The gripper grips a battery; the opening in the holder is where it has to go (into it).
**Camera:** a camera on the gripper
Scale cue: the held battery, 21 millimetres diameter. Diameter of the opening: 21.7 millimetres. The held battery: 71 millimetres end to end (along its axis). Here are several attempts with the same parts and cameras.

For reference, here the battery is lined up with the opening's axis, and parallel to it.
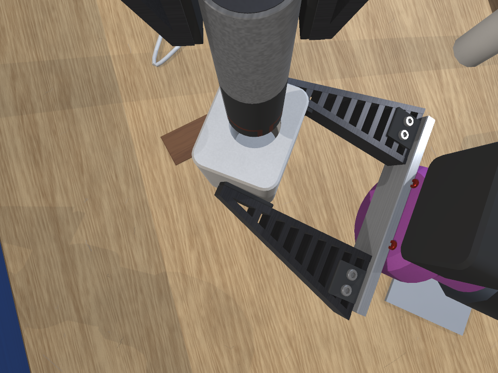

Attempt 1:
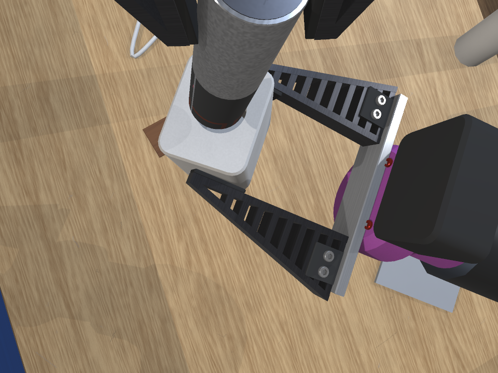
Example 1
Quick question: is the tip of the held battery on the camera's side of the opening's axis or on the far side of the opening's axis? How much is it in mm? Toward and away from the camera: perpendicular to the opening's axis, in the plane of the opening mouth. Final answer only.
camera's side, 2.5 mm

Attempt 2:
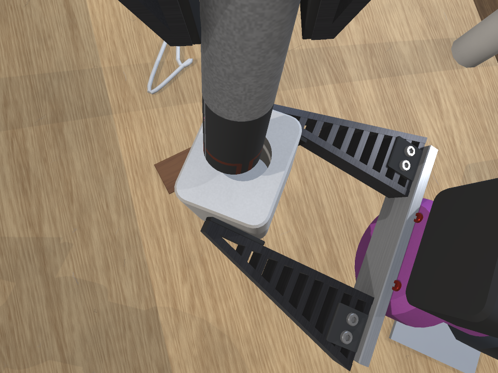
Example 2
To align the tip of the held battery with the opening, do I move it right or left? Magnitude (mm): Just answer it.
right, 3.7 mm

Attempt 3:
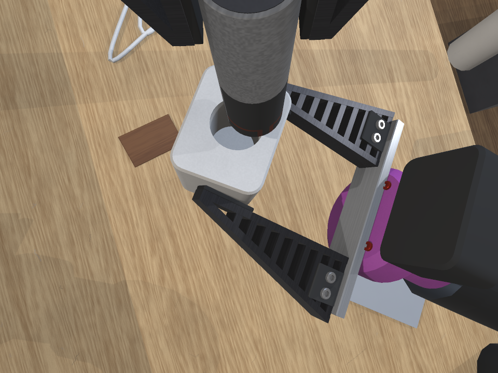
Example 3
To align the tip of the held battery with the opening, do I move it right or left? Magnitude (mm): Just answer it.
left, 5.1 mm
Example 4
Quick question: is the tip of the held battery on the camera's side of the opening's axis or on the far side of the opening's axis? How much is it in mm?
far side, 3.8 mm

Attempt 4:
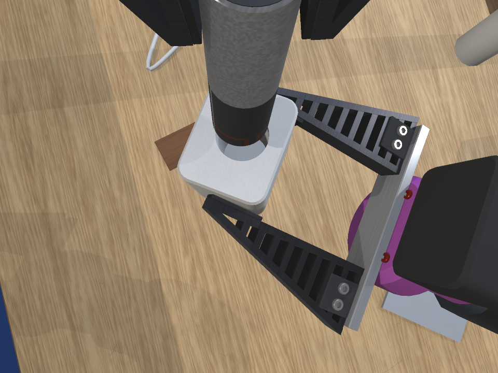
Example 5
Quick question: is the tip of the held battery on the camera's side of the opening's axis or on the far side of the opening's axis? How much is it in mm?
far side, 2.3 mm

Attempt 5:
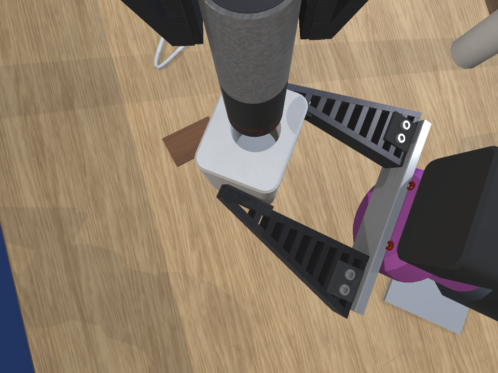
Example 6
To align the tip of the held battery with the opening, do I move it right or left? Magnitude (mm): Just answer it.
right, 0.1 mm
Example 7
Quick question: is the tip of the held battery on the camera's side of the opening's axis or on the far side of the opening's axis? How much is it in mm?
far side, 0.3 mm

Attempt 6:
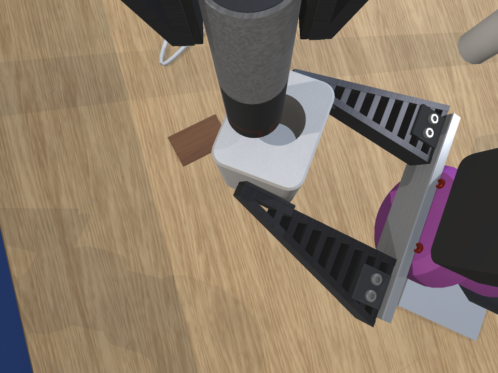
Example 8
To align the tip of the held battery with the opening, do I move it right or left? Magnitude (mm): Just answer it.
right, 9.2 mm
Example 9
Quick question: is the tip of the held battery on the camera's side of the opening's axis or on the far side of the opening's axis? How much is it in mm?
far side, 0.2 mm
